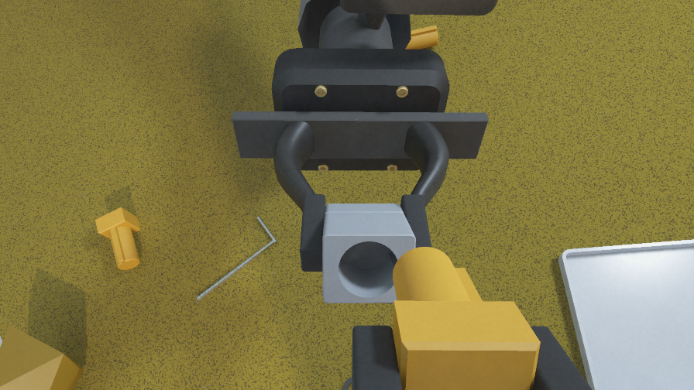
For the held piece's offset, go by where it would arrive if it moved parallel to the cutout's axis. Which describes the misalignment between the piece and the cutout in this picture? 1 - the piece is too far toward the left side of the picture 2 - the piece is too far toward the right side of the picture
2
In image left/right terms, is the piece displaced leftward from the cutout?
No
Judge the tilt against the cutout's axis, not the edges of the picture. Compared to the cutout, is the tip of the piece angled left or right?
Right.
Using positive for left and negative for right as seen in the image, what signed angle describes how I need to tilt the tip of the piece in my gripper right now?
2°
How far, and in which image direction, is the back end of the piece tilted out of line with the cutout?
2° to the left
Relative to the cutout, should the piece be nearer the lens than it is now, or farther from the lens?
Farther
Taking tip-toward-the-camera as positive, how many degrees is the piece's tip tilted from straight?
3 degrees
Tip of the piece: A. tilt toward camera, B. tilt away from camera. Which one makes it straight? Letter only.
B
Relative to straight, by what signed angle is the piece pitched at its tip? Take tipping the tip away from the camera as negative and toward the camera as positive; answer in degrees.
+3°
